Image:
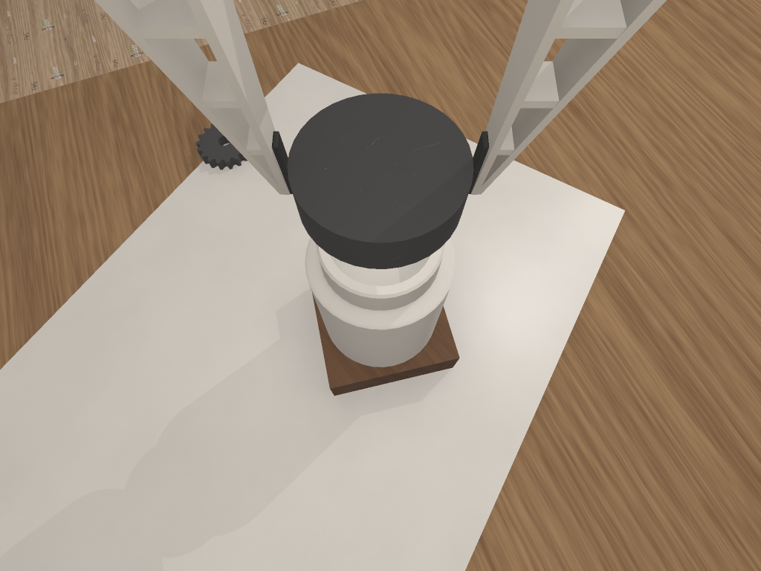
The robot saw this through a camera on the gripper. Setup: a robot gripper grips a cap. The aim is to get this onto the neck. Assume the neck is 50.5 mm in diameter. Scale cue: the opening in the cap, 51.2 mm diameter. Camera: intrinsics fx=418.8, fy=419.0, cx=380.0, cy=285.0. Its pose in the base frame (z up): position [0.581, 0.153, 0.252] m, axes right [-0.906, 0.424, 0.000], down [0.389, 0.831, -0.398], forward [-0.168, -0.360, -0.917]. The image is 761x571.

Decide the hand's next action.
It's lined up and straight, so guide it straight on.

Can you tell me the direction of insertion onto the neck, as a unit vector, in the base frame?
[0.00, 0.00, -1.00]

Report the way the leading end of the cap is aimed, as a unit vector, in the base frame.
[0.00, 0.00, -1.00]

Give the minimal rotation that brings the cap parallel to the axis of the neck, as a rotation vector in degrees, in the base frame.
[0, 0, 0]

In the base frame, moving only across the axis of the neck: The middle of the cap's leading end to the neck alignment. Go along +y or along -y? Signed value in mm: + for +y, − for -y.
0

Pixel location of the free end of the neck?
(380, 237)

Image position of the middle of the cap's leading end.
(380, 195)

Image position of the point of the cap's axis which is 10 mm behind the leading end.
(380, 175)

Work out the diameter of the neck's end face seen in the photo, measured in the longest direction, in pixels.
124

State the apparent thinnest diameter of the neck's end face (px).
108

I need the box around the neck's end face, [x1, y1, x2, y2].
[318, 186, 442, 294]

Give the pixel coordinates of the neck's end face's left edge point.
(318, 237)

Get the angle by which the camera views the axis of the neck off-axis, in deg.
30

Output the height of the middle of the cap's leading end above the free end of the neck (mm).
28

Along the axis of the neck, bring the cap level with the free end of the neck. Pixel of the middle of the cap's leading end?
(380, 237)
